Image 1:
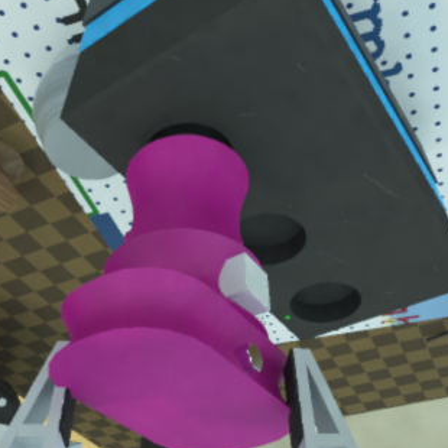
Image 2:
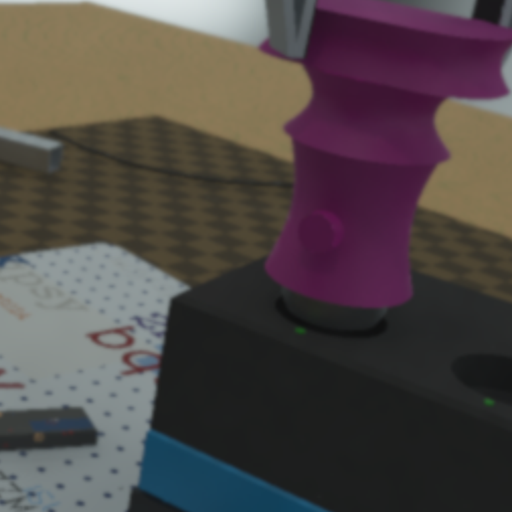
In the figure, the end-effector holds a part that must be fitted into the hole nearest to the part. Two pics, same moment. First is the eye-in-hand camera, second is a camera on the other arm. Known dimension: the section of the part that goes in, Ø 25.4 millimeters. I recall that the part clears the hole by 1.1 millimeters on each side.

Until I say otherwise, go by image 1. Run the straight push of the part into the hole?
Yes. It's lined up and straight, so push it straight in.
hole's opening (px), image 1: (189, 159)
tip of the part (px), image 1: (187, 162)
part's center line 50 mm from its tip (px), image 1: (182, 306)
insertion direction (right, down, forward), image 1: [0.02, -0.69, 0.73]
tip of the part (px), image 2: (331, 310)
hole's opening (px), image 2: (331, 314)
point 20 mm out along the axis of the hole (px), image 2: (346, 237)
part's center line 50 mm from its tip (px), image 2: (371, 111)
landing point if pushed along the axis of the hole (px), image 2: (330, 314)
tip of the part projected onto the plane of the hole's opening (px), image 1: (187, 160)
